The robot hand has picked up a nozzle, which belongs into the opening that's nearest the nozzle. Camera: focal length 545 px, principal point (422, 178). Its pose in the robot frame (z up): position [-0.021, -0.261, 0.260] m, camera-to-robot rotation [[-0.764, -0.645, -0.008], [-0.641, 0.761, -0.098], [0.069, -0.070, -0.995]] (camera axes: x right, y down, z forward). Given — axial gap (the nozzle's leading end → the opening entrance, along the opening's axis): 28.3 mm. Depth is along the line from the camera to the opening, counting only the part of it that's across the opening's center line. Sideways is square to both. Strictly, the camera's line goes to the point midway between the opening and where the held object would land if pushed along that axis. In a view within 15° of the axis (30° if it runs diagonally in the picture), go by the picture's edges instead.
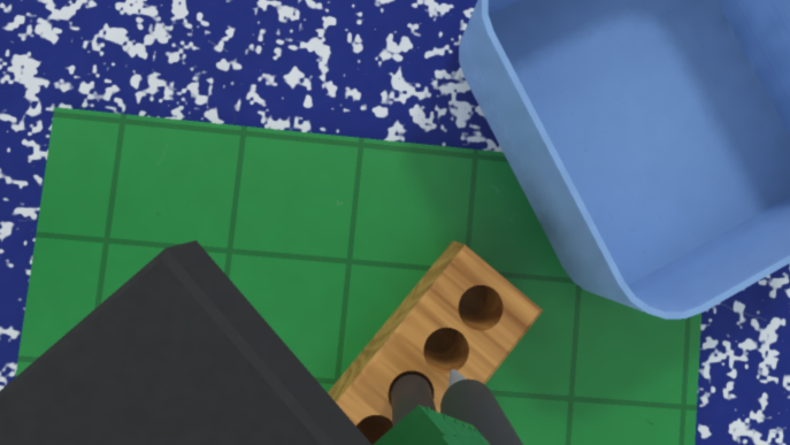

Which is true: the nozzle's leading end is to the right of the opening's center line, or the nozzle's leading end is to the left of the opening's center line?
Left

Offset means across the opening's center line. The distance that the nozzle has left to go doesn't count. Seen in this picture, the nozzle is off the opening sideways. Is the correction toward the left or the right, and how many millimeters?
Toward the right, 1.1 mm

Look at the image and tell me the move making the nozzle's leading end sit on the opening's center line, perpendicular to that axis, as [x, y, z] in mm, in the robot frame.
[-0.3, -1.1, 0.0]

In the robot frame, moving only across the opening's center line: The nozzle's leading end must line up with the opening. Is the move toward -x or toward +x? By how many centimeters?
-x, 0.03 cm

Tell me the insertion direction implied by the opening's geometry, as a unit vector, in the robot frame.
[0.00, 0.00, -1.00]

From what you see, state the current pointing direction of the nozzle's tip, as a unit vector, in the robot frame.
[-0.01, 0.00, -1.00]
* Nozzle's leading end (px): (453, 372)
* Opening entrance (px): (446, 350)
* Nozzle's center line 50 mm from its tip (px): (476, 427)
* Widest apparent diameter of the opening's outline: 47 px
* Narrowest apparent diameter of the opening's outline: 45 px
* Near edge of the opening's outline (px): (436, 329)
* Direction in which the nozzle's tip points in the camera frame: [-0.06, 0.08, 1.00]
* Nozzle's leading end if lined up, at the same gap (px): (455, 370)
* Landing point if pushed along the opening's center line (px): (444, 352)
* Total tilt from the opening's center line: 1°
